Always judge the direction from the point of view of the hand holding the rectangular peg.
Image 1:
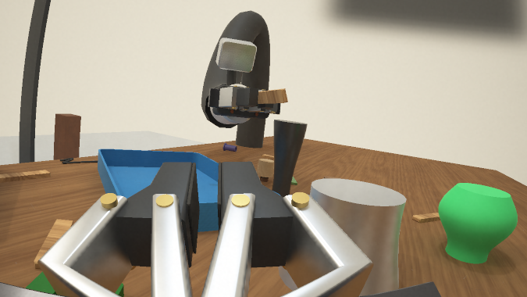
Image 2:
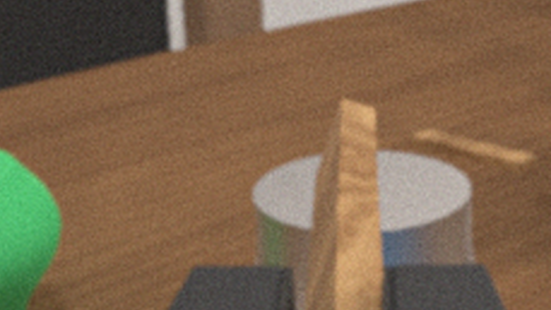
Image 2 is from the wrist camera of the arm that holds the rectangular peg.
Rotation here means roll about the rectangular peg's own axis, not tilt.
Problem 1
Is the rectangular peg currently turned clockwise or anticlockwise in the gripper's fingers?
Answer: clockwise

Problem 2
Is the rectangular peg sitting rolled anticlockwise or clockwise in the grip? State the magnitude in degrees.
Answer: clockwise, 20°
